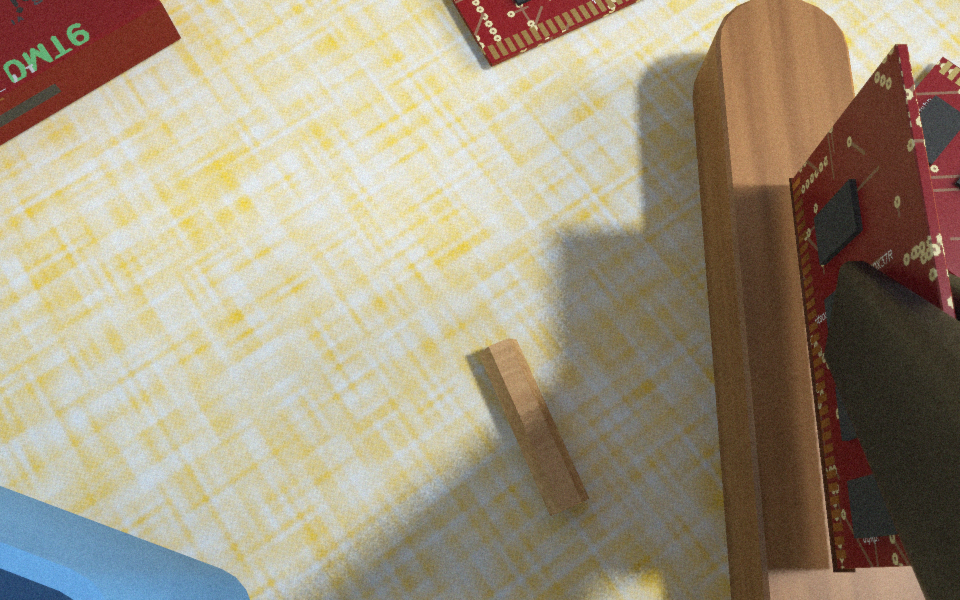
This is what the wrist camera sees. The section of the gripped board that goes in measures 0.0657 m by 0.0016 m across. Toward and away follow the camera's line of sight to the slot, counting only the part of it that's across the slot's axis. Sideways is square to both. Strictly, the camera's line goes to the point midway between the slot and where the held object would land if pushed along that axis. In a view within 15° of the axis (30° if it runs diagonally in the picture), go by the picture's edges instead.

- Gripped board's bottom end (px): (817, 360)
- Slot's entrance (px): (819, 361)
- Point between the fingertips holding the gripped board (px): (870, 309)
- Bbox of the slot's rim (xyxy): [788, 178, 855, 572]
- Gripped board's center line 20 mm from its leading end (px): (869, 325)
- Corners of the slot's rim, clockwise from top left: (788, 178), (808, 178), (855, 572), (833, 572)
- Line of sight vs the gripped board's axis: 25.4°
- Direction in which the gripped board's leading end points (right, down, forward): [0.00, 0.32, 0.95]
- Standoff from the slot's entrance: 2 mm
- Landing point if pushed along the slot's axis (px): (812, 363)
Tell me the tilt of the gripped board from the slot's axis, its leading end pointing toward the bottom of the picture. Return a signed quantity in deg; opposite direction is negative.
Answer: 0.9
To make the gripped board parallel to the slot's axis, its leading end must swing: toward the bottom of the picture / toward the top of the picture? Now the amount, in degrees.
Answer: 0.9° up
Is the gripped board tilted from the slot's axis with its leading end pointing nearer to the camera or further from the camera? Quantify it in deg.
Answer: 0.1° further
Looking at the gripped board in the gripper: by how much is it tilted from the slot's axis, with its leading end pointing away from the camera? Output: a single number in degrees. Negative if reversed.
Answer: 0.1
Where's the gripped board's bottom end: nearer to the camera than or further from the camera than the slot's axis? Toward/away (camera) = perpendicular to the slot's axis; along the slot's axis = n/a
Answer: Nearer
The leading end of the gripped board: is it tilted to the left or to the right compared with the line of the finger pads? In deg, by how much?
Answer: 0.5° right
